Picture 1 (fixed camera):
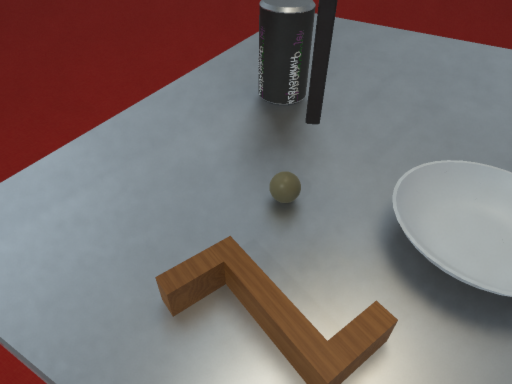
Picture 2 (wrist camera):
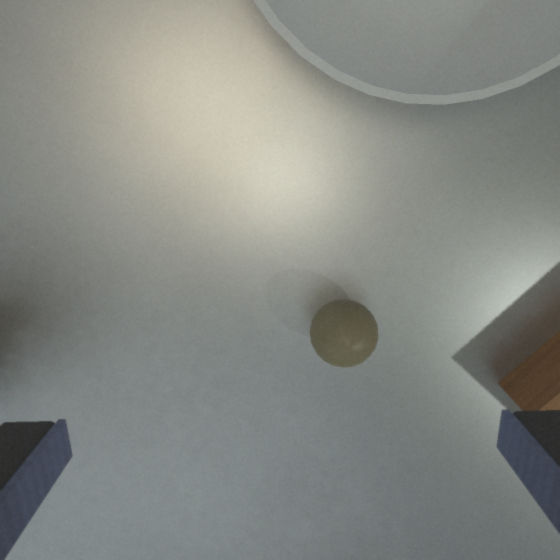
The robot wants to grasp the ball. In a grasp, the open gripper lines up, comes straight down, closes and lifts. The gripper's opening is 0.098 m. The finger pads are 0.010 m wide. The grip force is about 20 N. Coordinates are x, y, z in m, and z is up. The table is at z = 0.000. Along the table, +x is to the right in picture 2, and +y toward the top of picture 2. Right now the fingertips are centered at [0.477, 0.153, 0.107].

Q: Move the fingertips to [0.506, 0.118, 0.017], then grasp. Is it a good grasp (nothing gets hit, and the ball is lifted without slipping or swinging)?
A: No

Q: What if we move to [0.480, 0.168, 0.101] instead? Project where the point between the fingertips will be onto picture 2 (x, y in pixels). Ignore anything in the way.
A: [298, 361]

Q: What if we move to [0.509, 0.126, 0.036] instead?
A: [360, 378]
